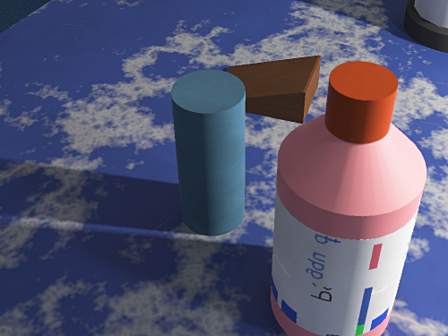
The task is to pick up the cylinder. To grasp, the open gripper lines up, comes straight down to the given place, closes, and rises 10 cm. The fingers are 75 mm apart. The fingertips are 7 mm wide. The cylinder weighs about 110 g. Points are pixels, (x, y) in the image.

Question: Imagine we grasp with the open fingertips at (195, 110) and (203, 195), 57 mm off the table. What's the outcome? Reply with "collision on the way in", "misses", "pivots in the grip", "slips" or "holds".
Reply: holds
